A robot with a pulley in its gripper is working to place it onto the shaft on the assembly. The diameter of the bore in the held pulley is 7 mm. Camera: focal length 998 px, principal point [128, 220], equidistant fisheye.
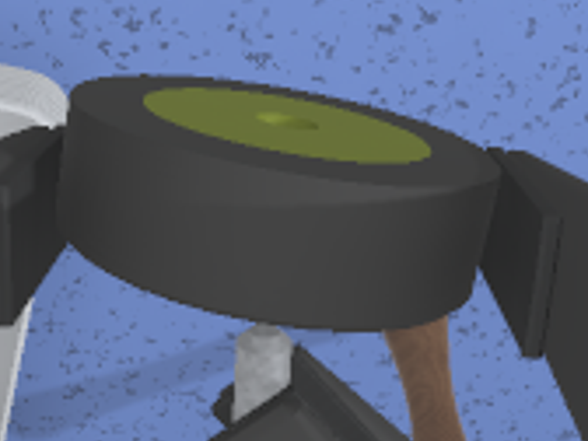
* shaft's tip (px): [264, 330]
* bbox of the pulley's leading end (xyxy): [55, 182, 471, 335]
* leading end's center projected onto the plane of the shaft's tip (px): [261, 337]
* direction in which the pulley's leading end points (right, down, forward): [-0.13, 0.94, 0.30]
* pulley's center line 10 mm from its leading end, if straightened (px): [268, 161]
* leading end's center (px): [265, 245]
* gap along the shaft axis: 11.7 mm

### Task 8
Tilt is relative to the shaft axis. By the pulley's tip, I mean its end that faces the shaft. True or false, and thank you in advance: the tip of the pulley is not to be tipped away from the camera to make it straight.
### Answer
False
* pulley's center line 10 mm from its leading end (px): [281, 160]

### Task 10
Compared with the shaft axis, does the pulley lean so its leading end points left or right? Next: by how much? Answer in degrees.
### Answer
8° left

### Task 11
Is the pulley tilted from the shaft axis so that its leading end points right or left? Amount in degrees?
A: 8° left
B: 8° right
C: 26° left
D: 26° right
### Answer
A

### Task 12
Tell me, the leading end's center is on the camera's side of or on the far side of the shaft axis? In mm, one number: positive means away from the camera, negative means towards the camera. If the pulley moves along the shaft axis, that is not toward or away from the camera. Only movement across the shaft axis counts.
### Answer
-1.7

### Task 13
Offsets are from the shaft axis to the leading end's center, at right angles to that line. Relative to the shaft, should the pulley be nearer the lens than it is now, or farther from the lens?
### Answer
Farther
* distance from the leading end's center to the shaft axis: 1.8 mm
